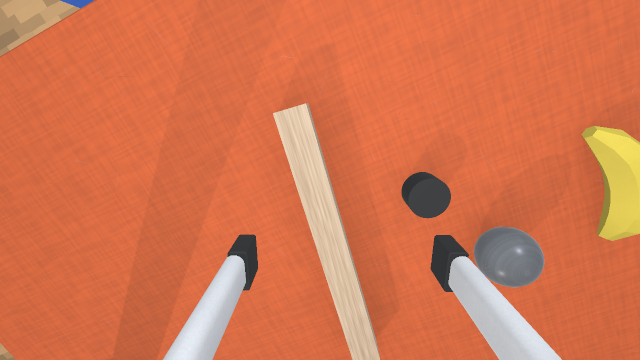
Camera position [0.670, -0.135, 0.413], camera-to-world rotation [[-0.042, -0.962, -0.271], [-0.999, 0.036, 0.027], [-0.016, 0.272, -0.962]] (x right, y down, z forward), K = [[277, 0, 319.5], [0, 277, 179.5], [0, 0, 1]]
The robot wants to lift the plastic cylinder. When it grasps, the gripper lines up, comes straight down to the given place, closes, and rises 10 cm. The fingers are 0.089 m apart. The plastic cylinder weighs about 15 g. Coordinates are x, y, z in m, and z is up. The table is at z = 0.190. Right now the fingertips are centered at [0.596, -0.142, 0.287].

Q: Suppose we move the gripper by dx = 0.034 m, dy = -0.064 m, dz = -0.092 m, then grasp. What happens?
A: The fingers miss it, and close on air.

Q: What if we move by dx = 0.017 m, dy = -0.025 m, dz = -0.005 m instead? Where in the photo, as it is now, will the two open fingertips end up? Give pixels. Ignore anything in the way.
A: [304, 215] and [480, 215]

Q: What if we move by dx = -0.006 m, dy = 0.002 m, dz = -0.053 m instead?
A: [273, 220] and [400, 220]

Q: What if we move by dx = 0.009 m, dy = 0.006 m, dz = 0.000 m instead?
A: [243, 235] and [420, 236]

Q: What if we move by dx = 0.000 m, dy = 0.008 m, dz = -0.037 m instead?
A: [258, 222] and [397, 222]

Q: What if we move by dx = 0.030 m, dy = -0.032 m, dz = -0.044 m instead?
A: [318, 173] and [460, 172]

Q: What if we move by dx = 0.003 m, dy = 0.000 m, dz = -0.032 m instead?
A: [268, 220] and [412, 220]

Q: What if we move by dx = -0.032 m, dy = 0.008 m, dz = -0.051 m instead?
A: [267, 254] and [390, 255]

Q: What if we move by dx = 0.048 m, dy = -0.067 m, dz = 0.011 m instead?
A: [396, 158] and [610, 158]
